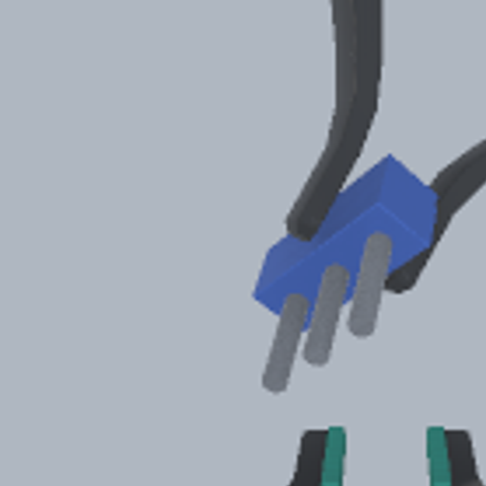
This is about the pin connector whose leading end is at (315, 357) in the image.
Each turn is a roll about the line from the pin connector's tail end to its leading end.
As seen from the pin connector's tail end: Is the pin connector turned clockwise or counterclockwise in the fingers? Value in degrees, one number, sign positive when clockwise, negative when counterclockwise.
-12
